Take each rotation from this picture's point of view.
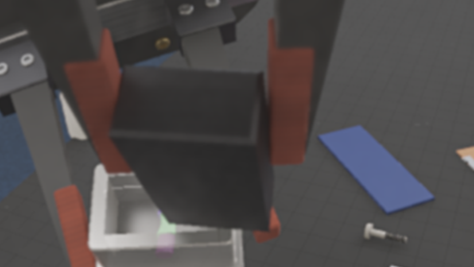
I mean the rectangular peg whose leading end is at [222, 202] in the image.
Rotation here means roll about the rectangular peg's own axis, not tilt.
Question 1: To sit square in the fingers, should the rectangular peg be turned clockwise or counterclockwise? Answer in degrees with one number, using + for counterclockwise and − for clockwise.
8.9
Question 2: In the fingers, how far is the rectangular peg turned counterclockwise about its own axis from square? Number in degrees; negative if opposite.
-8.9
